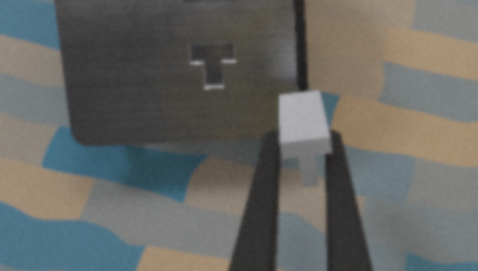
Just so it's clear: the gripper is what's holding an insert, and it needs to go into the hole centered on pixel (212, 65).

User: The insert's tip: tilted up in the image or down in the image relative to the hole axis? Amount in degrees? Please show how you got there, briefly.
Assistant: Tip at (301,112)
30 mm back along its center line: (306,154)
If it were straight, that would be at (302,158)
The difference has a component of 4.0 px up in the image
At about 5.0 px/mm, that's 4.0 / 5.0 = 0.8 mm
Its tail end leans asin(0.8 / 30) = 2° that way, so its tip points down in the image
So: down, 2°
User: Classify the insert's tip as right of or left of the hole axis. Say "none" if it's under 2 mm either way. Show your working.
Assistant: Tip at (301,112), hole at (212,65)
Gap along the axis ≈ 9.6 mm
Pushed straight in, it lands at (301,100)
Its miss has a component of 87.8 px right
Scale that way ≈ 4.23 px/mm
Offset = 87.8 / 4.23 = 20.8 mm
So: right
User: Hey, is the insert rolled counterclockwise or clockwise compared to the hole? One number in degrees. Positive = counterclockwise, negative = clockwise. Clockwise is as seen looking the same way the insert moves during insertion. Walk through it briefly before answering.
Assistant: Across its tip, its midline runs from (281,114) to (321,109)
Matched to the hole, that would run from (281,113) to (321,111)
So it's rolled about 4° counterclockwise
So: 4
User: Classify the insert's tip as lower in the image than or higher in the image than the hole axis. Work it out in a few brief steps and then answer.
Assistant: Tip at (301,112), hole at (212,65)
Gap along the axis ≈ 9.6 mm
Pushed straight in, it lands at (301,100)
Its miss has a component of 35.2 px down in the image
Scale that way ≈ 4.09 px/mm
Offset = 35.2 / 4.09 = 8.6 mm
So: lower
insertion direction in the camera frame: [-0.02, -0.26, 0.96]
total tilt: 2°
